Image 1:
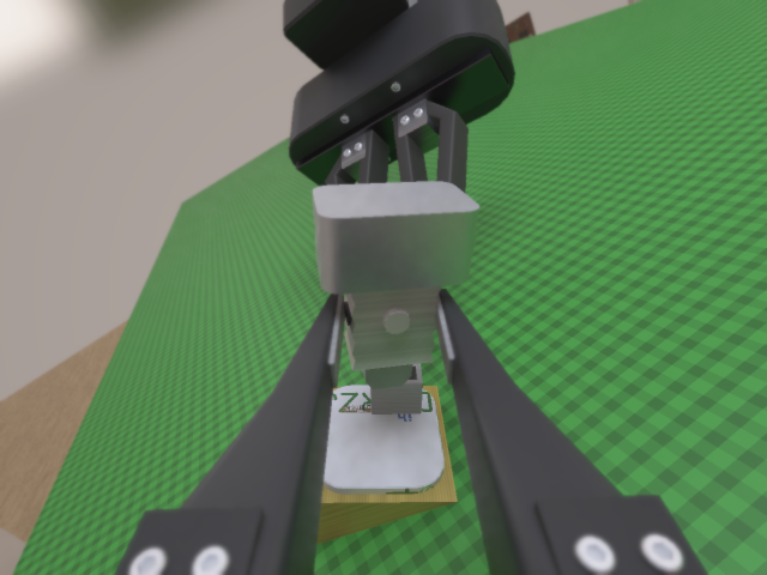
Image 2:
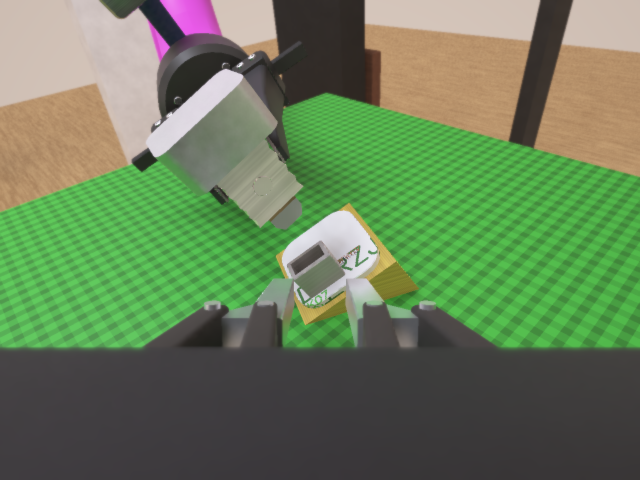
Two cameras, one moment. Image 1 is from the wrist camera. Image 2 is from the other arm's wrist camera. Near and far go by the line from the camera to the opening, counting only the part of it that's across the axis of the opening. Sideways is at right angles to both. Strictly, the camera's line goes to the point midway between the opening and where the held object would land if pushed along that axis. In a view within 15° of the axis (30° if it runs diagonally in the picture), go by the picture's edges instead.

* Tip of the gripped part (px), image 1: [385, 382]
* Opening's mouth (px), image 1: [396, 372]
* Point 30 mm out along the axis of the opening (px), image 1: [396, 308]
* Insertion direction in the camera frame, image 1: [0.02, 0.87, 0.50]
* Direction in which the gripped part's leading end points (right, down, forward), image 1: [-0.01, 0.87, 0.49]
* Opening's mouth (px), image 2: [307, 259]
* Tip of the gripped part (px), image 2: [291, 219]
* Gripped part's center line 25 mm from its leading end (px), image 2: [259, 184]
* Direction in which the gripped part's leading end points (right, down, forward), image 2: [0.51, 0.57, 0.65]
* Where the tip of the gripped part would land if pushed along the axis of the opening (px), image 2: [303, 233]
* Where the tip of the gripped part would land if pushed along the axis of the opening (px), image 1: [386, 405]
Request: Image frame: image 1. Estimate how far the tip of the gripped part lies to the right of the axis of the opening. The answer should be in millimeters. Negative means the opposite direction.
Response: -4
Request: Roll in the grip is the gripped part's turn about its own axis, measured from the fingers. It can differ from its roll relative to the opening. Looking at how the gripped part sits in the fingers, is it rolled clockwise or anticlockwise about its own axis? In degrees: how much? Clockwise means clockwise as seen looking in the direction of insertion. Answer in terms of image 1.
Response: 11° anticlockwise
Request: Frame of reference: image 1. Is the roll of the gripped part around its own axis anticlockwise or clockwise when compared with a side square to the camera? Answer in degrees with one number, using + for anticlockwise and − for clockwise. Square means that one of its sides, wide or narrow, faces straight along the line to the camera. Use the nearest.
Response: 13
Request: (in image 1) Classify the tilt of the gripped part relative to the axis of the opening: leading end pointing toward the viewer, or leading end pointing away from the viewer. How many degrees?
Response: 1° toward
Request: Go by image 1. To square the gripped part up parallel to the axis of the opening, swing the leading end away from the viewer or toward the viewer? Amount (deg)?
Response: 1° away
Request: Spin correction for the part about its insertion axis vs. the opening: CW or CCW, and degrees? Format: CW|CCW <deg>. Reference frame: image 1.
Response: CW 11
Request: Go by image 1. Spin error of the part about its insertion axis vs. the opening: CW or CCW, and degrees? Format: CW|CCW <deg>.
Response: CCW 11
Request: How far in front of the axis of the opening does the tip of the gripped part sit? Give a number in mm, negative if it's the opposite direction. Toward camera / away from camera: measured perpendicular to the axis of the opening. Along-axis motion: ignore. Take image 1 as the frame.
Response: 17
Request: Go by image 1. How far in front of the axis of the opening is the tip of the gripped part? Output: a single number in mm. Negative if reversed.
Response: 17
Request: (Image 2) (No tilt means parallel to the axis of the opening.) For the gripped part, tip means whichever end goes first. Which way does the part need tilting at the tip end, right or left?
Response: Left
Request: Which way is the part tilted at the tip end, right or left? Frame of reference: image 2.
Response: Right
